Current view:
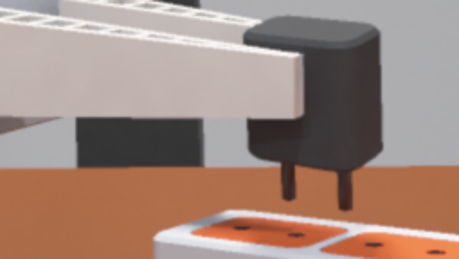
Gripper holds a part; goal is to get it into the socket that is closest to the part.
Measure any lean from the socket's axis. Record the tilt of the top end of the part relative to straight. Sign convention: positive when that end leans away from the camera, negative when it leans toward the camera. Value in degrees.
-10.4°
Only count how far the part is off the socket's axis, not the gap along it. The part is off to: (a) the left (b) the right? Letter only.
b
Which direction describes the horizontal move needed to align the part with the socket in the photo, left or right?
Left
